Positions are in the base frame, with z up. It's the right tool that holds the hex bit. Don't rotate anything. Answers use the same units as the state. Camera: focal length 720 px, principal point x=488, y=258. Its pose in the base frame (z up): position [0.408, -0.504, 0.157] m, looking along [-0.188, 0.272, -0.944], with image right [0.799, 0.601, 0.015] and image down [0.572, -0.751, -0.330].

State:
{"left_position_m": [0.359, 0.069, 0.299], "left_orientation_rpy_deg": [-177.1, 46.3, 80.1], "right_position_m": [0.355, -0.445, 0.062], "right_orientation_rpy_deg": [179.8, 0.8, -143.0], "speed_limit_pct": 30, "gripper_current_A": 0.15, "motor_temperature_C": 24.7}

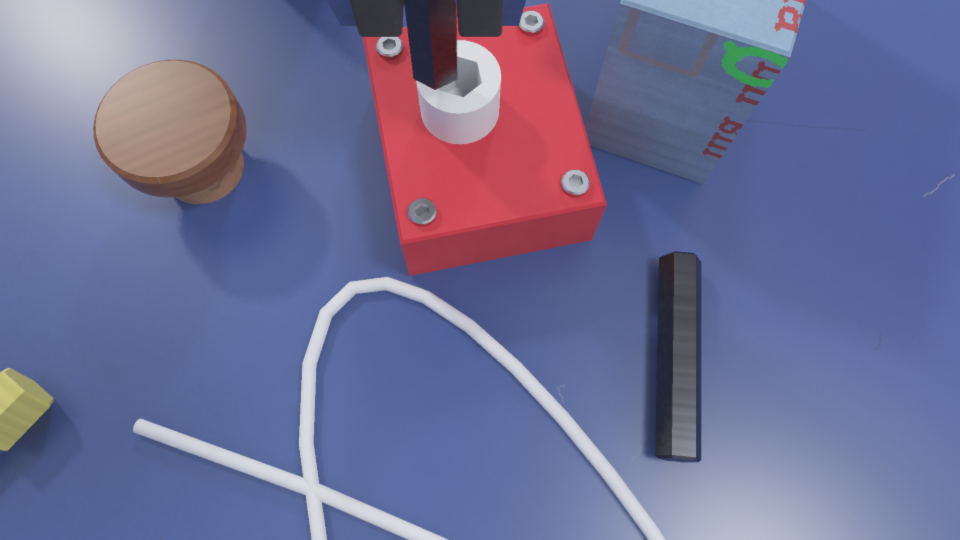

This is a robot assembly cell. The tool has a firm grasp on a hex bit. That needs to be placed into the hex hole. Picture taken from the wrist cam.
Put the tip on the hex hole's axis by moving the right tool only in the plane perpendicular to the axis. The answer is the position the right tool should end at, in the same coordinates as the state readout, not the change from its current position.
[0.357, -0.441, 0.062]

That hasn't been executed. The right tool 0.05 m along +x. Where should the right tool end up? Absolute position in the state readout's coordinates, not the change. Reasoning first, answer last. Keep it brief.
Now at [0.355, -0.445, 0.062]
Move by [0.050, 0.000, 0.000]
x: 0.355 + 0.050 = 0.405
y: -0.445 + 0.000 = -0.445
z: 0.062 + 0.000 = 0.062
Answer: [0.405, -0.445, 0.062]
